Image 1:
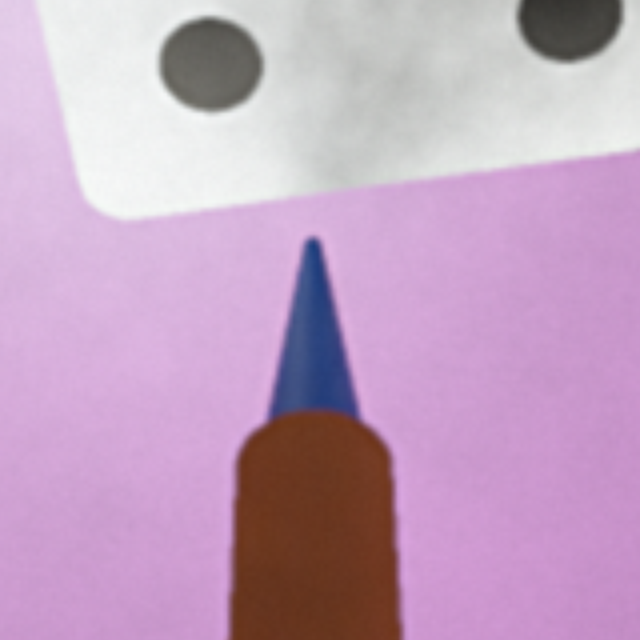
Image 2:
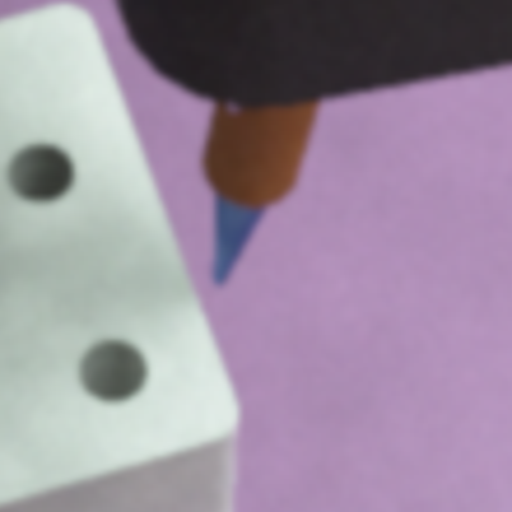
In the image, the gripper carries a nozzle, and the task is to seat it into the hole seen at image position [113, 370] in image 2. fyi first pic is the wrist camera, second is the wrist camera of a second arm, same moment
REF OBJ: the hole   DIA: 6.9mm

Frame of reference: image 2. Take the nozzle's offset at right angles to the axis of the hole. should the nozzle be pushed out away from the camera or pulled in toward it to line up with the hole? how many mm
pulled in toward the camera, 8.4 mm
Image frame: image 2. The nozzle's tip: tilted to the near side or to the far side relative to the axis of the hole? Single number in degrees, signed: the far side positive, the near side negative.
-1
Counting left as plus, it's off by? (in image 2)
-10.4 mm
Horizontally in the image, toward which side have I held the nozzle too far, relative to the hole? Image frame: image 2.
The right.
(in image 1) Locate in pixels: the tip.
(312, 244)
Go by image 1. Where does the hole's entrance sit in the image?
(210, 65)
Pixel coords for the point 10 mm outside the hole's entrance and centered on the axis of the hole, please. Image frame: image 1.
(202, 135)
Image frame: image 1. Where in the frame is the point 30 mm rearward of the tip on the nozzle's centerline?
(315, 586)
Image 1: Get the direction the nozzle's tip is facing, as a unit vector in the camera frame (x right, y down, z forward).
[-0.01, -0.57, 0.82]
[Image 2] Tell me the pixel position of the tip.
(219, 280)
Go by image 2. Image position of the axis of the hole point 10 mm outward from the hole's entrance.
(111, 323)
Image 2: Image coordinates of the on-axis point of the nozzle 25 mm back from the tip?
(256, 142)
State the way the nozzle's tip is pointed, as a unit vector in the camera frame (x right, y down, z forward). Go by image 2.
[-0.14, 0.38, 0.92]
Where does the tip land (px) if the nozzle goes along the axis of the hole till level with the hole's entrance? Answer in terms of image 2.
(218, 294)
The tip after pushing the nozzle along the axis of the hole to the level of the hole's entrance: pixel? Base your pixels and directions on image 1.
(312, 222)
